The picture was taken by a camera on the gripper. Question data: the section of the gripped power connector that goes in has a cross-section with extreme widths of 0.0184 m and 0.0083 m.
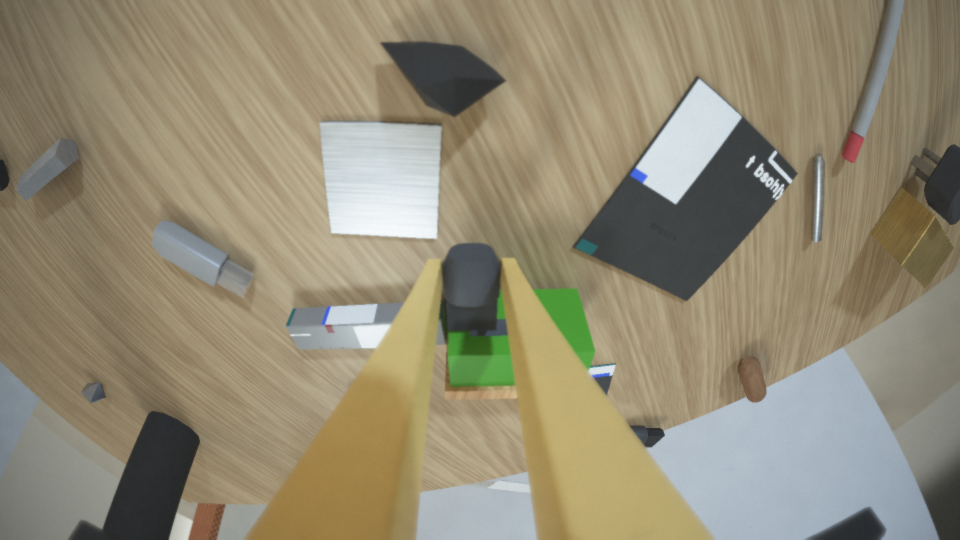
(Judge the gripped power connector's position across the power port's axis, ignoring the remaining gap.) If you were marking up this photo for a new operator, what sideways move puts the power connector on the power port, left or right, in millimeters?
Right, 9 mm
